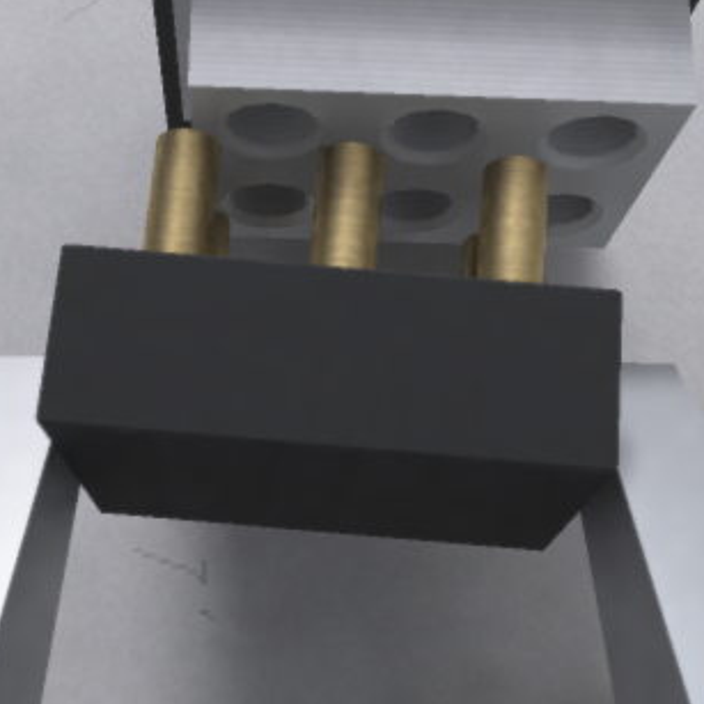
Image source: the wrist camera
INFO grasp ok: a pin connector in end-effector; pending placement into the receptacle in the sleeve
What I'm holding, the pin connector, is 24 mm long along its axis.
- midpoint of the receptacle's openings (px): (422, 177)

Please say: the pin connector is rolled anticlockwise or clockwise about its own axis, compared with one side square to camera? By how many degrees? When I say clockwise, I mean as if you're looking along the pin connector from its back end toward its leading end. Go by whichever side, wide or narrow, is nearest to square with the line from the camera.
anticlockwise, 1°

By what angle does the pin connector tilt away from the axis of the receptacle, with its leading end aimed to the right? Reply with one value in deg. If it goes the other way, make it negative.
4

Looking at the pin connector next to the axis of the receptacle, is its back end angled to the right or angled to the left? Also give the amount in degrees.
left, 4°
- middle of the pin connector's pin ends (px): (349, 197)

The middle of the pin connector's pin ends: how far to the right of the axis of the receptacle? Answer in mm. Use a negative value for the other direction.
-5.7

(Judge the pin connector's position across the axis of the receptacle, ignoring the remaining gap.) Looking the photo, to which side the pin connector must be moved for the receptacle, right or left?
Right
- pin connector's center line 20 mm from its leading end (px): (327, 443)
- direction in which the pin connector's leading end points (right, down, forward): [0.09, -0.96, 0.26]

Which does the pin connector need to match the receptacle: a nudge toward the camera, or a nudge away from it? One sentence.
It needs a nudge away from the camera.

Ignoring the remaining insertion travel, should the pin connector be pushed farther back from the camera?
Yes.

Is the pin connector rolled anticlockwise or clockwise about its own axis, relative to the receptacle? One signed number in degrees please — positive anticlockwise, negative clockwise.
3
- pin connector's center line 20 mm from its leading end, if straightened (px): (349, 444)
